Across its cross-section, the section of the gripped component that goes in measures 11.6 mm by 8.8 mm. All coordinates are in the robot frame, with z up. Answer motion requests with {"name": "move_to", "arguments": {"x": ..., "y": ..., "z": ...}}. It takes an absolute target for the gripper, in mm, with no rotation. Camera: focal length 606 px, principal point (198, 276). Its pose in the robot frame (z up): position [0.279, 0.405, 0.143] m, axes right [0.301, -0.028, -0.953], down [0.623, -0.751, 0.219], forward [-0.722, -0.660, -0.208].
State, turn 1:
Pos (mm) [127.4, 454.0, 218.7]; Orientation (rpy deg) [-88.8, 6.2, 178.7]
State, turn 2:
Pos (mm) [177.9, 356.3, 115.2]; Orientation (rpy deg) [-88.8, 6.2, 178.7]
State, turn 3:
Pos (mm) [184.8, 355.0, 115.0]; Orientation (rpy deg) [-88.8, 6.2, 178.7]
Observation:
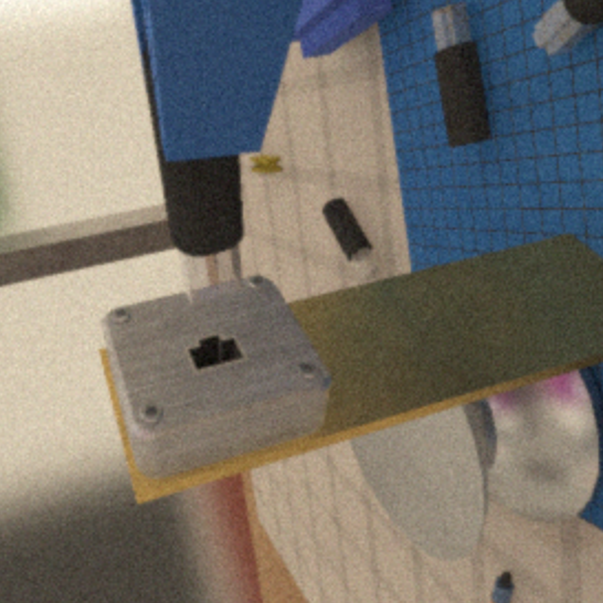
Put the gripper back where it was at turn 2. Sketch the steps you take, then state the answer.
Now at [184.8, 355.0, 115.0]
Move by [-6.9, 1.3, 0.2]
x: 184.8 - 6.9 = 177.9
y: 355.0 + 1.3 = 356.3
z: 115.0 + 0.2 = 115.2
Answer: {"name": "move_to", "arguments": {"x": 177.9, "y": 356.3, "z": 115.2}}
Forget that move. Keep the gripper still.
{"name": "move_to", "arguments": {"x": 184.8, "y": 355.0, "z": 115.0}}
